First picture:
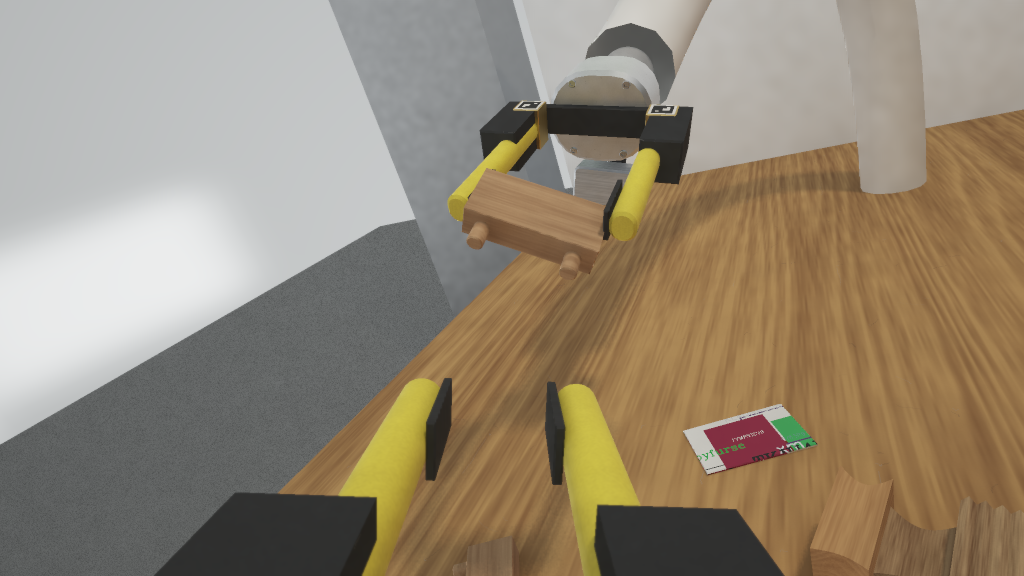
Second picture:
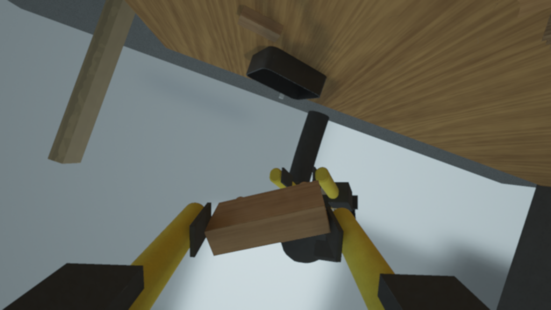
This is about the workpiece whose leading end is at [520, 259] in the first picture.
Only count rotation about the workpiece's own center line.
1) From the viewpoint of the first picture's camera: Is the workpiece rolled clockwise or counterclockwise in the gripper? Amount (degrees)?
clockwise, 17.5 degrees
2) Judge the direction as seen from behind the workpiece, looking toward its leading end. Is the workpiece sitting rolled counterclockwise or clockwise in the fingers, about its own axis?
counterclockwise
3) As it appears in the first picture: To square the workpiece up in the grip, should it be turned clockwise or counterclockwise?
counterclockwise
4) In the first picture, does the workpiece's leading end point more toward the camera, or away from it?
toward
